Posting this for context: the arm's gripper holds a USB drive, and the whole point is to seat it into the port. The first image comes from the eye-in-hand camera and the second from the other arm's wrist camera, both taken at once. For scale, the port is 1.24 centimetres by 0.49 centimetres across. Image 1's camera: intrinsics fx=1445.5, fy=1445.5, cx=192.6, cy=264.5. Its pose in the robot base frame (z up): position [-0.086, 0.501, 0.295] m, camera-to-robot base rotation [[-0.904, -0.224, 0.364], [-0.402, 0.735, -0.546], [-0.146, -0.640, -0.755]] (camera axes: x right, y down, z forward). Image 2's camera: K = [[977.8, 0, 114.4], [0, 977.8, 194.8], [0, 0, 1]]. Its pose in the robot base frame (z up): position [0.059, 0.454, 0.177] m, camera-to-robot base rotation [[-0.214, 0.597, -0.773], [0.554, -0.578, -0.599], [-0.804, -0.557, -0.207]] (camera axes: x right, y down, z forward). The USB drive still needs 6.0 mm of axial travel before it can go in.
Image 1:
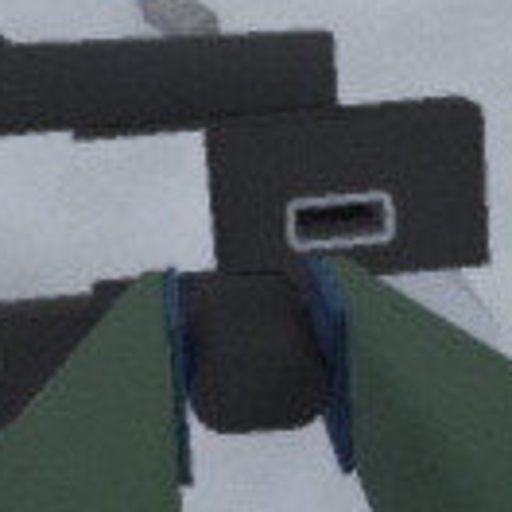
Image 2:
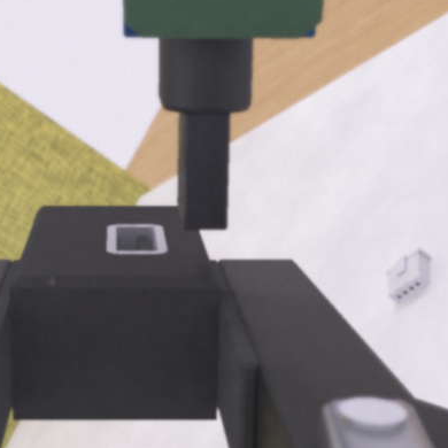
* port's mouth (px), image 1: [340, 221]
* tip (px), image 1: [240, 288]
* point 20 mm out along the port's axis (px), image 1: [360, 252]
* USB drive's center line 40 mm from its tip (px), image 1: [256, 379]
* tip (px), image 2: [201, 217]
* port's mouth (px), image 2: [136, 238]
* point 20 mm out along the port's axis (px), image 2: [136, 74]
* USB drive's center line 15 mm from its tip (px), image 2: [203, 76]
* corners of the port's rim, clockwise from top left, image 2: [115, 226], [154, 226], [158, 251], [116, 251]
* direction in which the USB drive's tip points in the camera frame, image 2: [0.00, 0.98, 0.21]
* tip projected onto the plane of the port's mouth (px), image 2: [200, 271]
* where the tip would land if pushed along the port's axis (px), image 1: [237, 277]
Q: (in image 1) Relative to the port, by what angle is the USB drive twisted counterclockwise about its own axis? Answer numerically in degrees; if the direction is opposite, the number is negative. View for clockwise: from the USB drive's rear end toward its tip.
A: 0
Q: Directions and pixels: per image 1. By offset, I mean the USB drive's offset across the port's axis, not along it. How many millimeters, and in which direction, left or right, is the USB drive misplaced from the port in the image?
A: 14.0 mm, left
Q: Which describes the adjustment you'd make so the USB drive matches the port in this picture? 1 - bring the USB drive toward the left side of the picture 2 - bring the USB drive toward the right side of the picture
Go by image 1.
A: 2
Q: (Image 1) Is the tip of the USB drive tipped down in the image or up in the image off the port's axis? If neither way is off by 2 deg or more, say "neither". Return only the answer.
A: neither
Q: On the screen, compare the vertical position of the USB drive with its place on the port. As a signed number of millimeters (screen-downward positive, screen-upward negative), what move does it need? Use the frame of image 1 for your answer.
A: -7.9 mm
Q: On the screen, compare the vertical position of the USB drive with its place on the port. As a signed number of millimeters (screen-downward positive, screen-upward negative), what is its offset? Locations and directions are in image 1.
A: +7.9 mm
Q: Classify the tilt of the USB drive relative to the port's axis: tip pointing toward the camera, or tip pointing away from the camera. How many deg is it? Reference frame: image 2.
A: away, 1 deg
